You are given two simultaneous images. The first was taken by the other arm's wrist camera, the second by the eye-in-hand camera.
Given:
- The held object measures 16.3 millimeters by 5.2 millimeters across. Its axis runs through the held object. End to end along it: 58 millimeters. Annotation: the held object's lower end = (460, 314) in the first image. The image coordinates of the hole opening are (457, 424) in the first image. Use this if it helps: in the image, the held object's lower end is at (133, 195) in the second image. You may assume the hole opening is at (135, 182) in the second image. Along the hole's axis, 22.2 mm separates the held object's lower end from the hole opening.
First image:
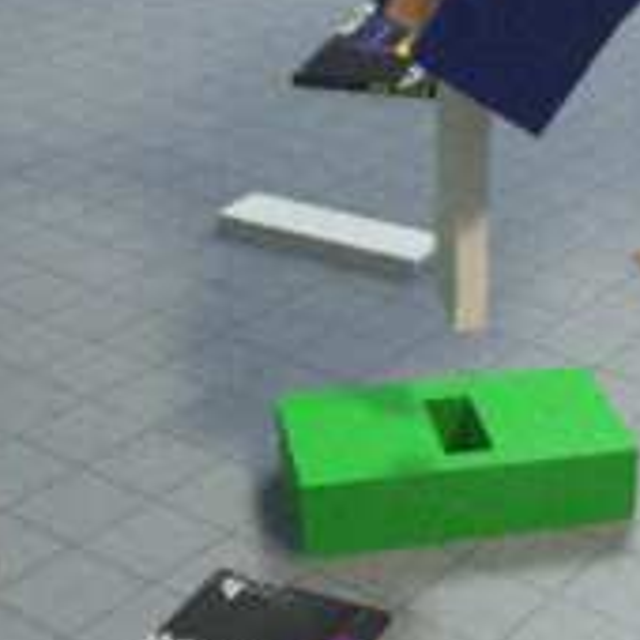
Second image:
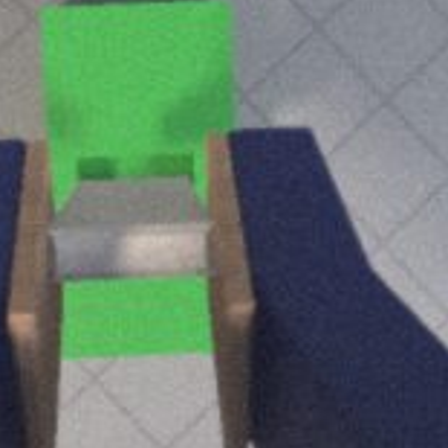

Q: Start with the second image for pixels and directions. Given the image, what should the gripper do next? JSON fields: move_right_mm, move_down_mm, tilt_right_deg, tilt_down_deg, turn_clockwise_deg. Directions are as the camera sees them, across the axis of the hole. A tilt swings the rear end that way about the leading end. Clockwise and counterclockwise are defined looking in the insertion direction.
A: {"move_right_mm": 0.2, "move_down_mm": -0.1, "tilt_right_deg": 0, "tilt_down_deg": 0, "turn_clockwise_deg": 0}
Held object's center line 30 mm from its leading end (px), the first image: (462, 148)
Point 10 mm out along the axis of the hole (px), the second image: (135, 187)
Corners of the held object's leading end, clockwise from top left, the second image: (85, 186), (181, 182), (182, 204), (86, 208)
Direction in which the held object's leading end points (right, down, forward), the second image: [-0.01, -0.01, 1.00]
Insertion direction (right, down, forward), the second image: [-0.01, -0.01, 1.00]
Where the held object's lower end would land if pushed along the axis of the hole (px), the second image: (134, 182)
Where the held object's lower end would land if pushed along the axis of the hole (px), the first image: (458, 425)
